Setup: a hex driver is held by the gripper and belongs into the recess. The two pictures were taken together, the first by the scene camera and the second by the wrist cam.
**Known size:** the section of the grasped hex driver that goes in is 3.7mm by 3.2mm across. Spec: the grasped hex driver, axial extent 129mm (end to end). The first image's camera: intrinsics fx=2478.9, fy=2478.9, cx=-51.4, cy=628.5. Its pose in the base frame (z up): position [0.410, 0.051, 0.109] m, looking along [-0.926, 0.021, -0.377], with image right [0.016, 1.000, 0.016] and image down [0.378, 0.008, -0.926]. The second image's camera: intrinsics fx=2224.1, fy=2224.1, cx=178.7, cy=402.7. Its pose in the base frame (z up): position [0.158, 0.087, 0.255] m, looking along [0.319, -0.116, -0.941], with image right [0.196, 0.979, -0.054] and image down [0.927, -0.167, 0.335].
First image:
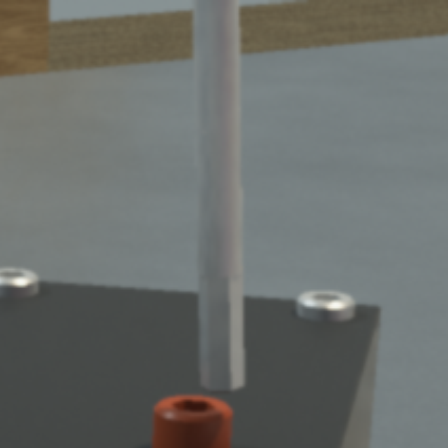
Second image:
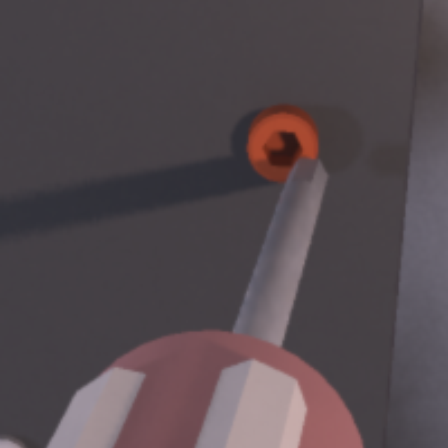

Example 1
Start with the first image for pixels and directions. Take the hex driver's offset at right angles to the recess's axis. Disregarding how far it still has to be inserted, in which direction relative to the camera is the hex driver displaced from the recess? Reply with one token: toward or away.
toward

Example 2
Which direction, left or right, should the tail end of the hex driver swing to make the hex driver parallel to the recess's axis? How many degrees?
Right, 4.2°

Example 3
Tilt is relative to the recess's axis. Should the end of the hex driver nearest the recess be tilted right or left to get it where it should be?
left

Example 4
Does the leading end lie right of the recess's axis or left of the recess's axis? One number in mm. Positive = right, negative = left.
+2.4

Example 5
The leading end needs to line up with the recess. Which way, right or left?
Left

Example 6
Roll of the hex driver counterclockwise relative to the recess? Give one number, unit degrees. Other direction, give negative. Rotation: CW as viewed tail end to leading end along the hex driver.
+1.2
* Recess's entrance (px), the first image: [193, 405]
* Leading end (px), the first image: [222, 388]
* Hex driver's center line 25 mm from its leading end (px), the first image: [217, 91]
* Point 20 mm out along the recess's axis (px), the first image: [206, 175]
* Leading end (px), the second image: [308, 174]
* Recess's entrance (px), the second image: [282, 149]
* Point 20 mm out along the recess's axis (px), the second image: [280, 201]
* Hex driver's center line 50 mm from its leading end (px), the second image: [259, 330]
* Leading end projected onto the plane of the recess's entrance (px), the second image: [308, 168]
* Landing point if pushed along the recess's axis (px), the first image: [220, 414]

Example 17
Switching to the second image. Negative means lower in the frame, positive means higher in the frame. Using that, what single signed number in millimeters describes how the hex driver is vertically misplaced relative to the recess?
-1.9 mm

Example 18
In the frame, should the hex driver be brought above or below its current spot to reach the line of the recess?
Above

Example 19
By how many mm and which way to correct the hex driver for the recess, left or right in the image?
2.5 mm left

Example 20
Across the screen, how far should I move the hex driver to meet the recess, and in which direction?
2.5 mm to the left
